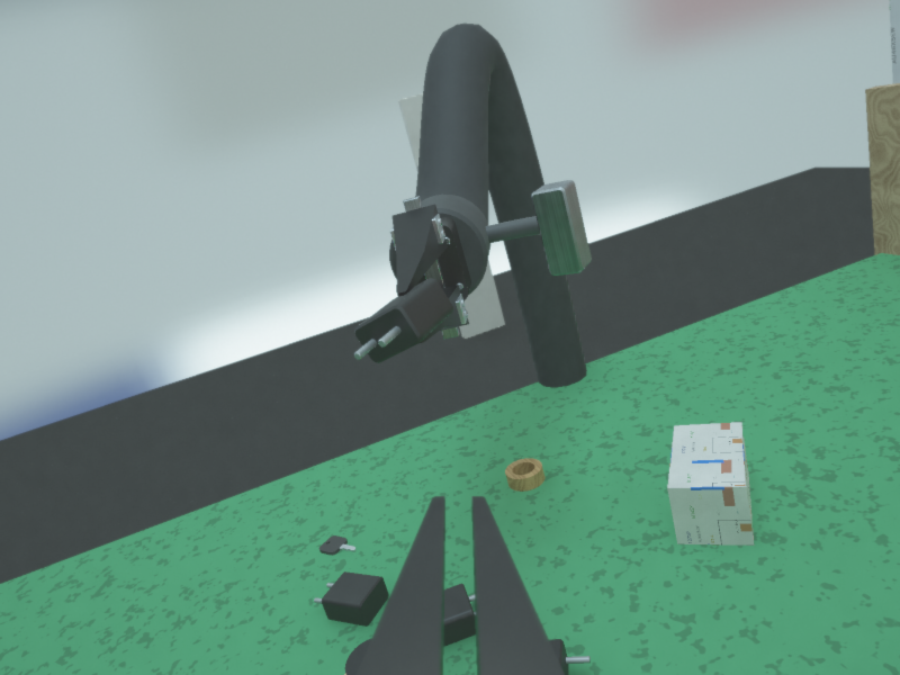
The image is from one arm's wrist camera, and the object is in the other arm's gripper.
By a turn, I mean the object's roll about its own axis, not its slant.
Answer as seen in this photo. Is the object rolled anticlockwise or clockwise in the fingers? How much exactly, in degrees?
Anticlockwise, 18.7°
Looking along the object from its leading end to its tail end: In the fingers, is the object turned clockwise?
No
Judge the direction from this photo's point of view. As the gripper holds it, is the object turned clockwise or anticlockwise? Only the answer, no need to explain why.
Anticlockwise
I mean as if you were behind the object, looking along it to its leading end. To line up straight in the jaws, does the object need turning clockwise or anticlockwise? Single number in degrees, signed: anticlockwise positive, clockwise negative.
18.7
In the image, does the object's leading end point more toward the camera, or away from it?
Toward
